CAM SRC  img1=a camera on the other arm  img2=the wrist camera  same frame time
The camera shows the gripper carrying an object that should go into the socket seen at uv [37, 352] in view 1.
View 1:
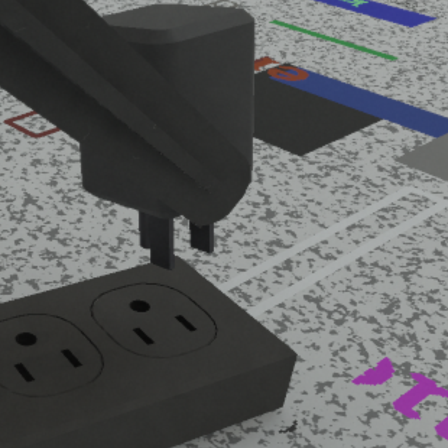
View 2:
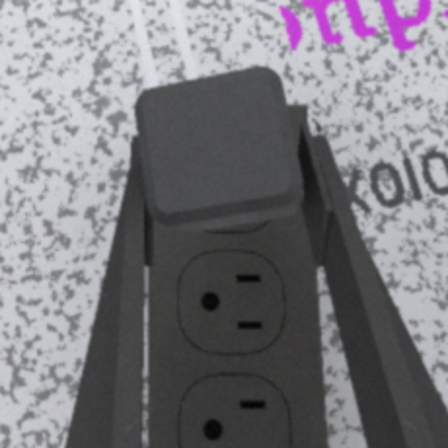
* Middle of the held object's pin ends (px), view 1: [166, 252]
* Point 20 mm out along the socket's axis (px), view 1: [42, 283]
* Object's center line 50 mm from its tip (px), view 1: [161, 38]
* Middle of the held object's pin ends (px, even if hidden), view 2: [239, 173]
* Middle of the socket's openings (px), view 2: [231, 301]
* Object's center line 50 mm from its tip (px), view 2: [216, 146]
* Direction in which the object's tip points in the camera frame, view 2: [0.20, 0.24, 0.95]
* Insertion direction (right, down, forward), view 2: [0.00, 0.28, 0.96]
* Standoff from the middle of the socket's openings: 20.3 mm
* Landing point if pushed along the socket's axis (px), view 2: [231, 183]
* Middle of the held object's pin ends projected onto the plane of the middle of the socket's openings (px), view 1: [156, 320]

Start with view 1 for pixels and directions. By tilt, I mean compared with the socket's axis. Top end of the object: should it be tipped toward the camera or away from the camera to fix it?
toward

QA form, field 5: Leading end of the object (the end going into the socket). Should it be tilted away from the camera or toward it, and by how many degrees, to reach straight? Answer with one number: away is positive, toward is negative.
8°

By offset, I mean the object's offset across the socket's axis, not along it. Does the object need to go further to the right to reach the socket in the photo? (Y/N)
N

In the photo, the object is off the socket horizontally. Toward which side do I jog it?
The left side

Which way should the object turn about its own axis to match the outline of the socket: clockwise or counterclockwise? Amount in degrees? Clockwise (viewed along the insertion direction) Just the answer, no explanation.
Clockwise, 8°

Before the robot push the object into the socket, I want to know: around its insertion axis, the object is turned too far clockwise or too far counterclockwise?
Too far counterclockwise

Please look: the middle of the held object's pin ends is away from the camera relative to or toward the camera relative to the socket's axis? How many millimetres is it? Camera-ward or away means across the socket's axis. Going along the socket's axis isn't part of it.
Away, 18.5 mm

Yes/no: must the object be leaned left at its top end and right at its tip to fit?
no

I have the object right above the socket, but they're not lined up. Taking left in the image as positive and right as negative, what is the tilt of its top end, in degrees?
9°

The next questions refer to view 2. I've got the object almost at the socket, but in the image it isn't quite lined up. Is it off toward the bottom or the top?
top
